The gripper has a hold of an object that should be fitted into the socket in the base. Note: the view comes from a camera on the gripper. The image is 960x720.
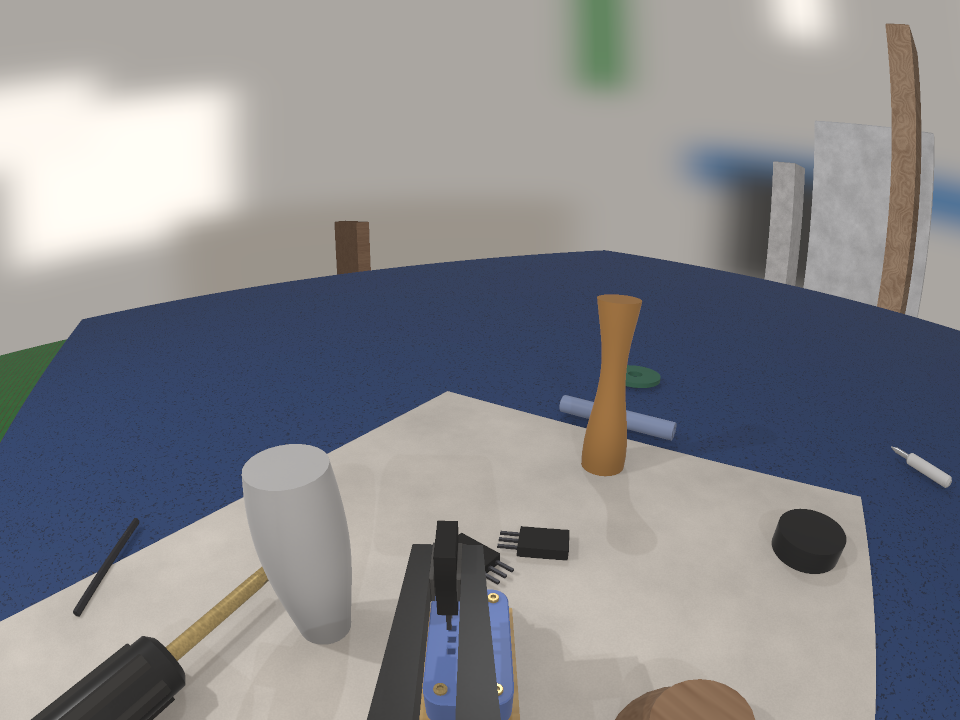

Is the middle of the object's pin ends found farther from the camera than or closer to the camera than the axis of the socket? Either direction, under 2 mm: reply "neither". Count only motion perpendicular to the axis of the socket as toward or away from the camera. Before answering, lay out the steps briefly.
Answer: Tip at (450, 616), socket at (452, 639)
Gap along the axis ≈ 11.7 mm
Pushed straight in, it lands at (451, 638)
Its miss has a component of 0.9 px farther from the camera
Scale that way ≈ 2.24 px/mm
Offset = 0.9 / 2.24 = 0.4 mm
=> neither

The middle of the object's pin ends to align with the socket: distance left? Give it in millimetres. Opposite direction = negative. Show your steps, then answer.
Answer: Tip at (450, 616), socket at (452, 639)
Gap along the axis ≈ 11.7 mm
Pushed straight in, it lands at (451, 638)
Its miss has a component of 0.7 px left
Scale that way ≈ 3.01 px/mm
Offset = 0.7 / 3.01 = 0.2 mm
=> -0.2
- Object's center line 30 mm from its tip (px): (446, 548)
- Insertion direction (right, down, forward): [0.00, 0.94, 0.34]
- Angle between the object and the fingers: 90 degrees
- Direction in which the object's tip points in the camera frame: [0.00, 0.94, 0.34]
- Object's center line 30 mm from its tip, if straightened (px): (446, 548)
